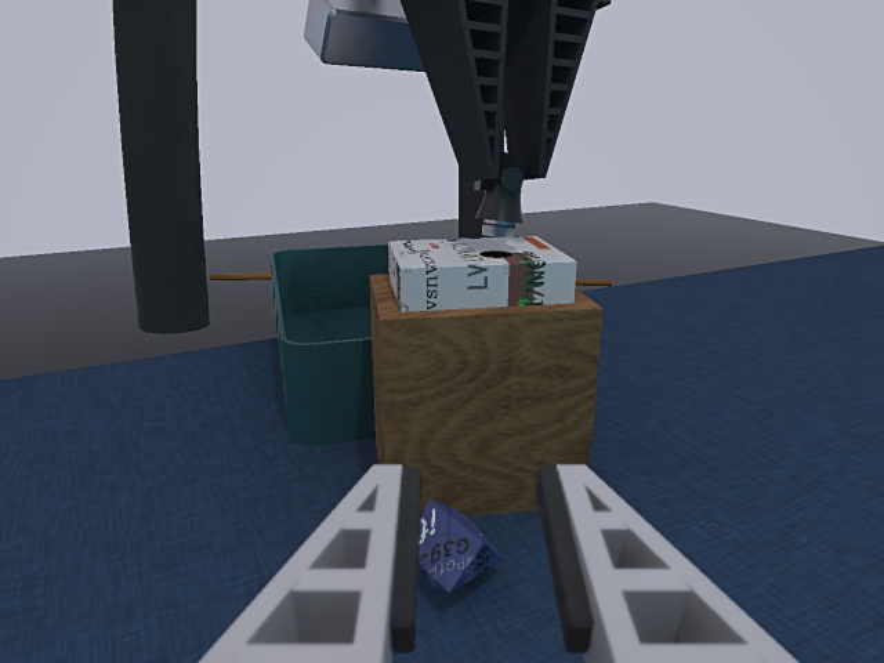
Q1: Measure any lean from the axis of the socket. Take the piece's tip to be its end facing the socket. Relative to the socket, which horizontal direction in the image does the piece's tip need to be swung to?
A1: Right

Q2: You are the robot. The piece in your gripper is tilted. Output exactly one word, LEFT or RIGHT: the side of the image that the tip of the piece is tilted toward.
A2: LEFT

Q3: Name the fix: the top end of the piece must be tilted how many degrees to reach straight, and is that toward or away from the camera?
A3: 9 degrees toward the camera
